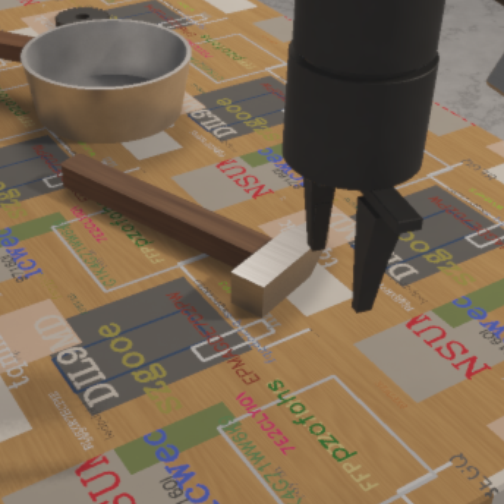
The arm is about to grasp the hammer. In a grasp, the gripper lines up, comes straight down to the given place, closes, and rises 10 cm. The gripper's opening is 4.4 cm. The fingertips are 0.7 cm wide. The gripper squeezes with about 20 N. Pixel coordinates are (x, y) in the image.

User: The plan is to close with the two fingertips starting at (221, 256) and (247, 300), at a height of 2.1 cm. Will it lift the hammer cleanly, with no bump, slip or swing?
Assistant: No
